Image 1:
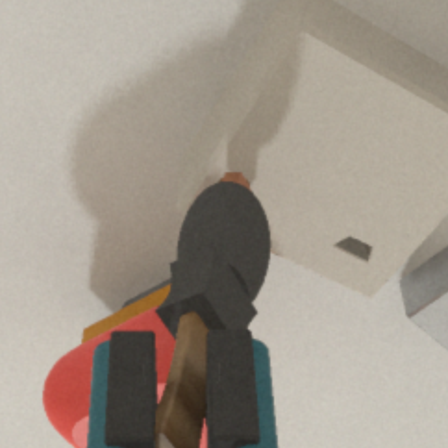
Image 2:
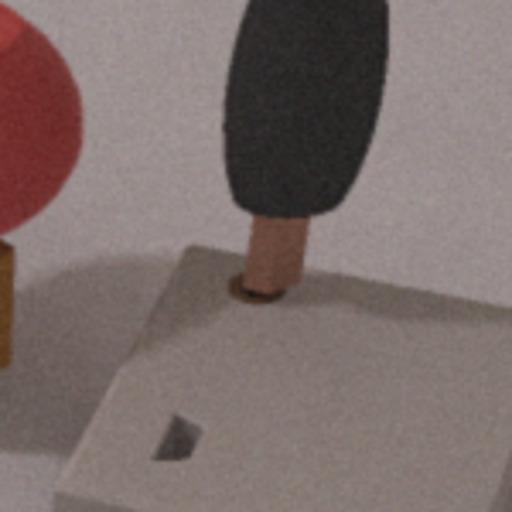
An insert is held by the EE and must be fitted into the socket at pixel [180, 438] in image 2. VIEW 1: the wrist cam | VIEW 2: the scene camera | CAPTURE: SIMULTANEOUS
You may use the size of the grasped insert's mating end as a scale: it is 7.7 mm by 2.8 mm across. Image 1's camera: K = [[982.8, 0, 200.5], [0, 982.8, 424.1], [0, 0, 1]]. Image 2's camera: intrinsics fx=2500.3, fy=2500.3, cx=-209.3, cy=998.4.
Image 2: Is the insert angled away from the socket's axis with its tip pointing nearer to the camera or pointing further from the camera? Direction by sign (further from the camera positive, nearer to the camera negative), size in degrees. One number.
-10

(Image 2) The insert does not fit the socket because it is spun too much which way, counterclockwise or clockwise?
clockwise

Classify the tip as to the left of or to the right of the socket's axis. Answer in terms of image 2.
right

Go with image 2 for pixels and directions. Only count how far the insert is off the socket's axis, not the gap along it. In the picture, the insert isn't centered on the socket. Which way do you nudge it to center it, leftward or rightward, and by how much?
Leftward, 8 mm

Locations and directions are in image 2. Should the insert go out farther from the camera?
No

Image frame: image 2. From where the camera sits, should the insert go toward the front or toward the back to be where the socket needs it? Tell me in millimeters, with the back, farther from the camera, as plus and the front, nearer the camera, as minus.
-28 mm
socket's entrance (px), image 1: (356, 248)
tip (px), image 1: (241, 185)
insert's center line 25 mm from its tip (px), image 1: (222, 257)
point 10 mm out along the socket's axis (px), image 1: (361, 279)
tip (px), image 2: (275, 284)
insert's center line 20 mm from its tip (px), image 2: (301, 109)
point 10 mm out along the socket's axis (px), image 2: (188, 360)
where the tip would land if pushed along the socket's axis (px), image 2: (274, 293)
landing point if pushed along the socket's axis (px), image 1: (241, 181)

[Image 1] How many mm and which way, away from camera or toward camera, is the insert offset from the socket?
20 mm toward the camera.
